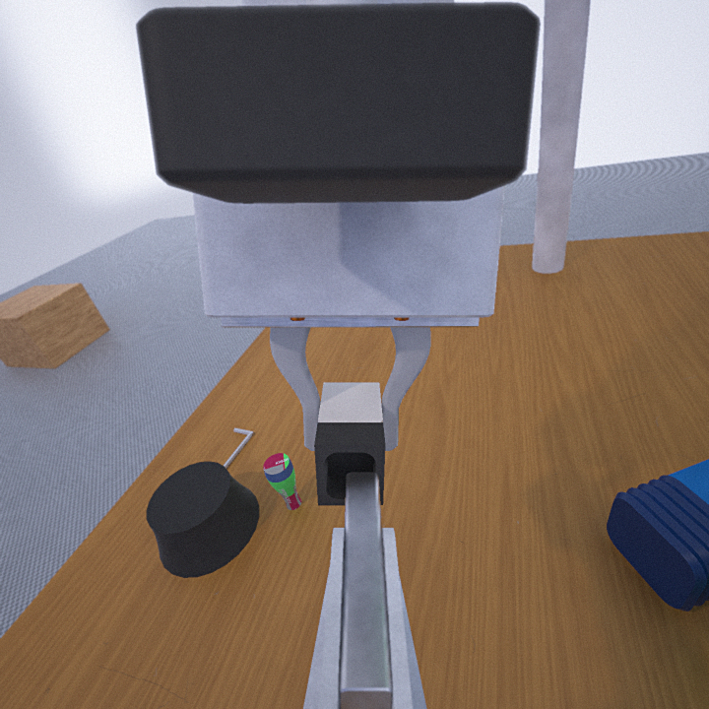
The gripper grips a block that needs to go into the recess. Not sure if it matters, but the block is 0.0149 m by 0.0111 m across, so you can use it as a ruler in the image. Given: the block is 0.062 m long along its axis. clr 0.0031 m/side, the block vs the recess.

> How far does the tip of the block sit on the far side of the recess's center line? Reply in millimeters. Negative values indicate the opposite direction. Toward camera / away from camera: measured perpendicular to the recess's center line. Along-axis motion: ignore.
5.0
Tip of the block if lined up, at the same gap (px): (350, 476)
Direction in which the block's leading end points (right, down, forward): [0.00, -0.44, 0.90]

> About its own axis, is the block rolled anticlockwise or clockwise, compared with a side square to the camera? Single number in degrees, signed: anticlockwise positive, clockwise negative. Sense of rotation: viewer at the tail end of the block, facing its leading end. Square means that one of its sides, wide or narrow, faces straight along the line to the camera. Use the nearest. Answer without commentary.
-1
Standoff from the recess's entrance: 0.2 mm
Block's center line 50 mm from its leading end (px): (364, 645)
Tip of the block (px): (362, 487)
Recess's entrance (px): (350, 476)

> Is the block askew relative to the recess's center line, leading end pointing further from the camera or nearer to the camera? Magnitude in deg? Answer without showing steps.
0°
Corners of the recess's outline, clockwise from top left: (323, 452), (376, 452), (374, 499), (326, 499)

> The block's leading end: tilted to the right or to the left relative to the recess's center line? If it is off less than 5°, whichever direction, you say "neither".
neither
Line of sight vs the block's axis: 45°
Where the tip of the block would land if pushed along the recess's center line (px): (362, 487)
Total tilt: 0°
